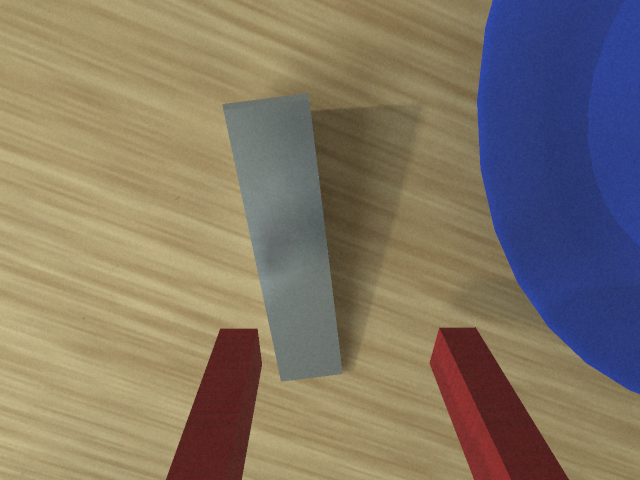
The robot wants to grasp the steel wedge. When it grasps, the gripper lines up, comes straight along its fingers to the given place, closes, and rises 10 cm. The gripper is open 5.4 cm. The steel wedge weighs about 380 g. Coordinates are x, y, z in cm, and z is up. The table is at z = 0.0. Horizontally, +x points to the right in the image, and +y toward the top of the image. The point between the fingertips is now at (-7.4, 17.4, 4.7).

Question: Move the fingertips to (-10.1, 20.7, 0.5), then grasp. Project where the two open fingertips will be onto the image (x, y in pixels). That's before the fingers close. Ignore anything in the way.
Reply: (212, 224) and (339, 224)

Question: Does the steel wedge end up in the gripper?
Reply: Yes.
